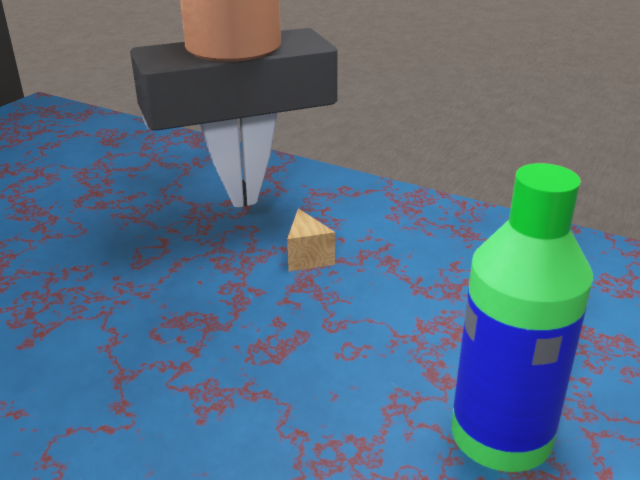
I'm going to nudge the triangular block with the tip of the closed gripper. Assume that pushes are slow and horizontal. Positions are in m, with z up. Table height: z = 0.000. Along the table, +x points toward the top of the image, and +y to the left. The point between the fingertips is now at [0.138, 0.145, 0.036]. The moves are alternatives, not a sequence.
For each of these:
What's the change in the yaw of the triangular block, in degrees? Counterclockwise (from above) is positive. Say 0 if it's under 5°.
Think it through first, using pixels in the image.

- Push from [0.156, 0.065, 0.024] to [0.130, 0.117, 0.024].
Center of mass: [307, 242]
Path: [346, 205] to [279, 222]
Looking along the push, its line passes 0.022 m right of the center of mass.
Pushing on the right turns it counterclockwise.
Answer: 48

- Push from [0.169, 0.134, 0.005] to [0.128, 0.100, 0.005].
Center of mass: [307, 242]
Path: [263, 218] to [302, 243]
Looking along the push, its line passes 0.005 m left of the center of mass.
Pushing on the left turns it clockwise.
Answer: -21

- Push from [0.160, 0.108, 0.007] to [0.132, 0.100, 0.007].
Center of mass: [307, 242]
Path: [293, 222] to [302, 240]
The line of the push goes through the center of mass.
That leaves almost no lever to turn it.
Answer: 0

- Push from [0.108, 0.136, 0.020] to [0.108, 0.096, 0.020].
Center of mass: [307, 242]
Path: [254, 242] to [307, 242]
Looking along the push, its line passes 0.008 m right of the center of mass.
Pushing on the right turns it counterclockwise.
Answer: 50

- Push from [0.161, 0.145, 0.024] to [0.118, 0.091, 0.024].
Center of mass: [307, 242]
Path: [248, 203] to [313, 230]
Looking along the push, its line passes 0.005 m left of the center of mass.
Pushing on the left turns it clockwise.
Answer: -61
